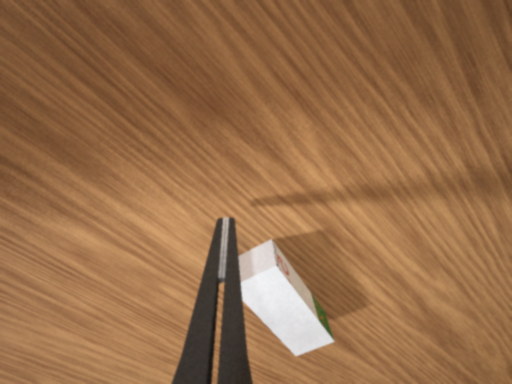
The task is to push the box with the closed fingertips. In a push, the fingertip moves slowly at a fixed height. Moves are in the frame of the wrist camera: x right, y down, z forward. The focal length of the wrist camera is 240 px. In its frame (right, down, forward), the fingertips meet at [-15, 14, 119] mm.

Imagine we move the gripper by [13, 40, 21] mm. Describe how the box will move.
It slides, and turns counterclockwise by about 10° (seen from above).
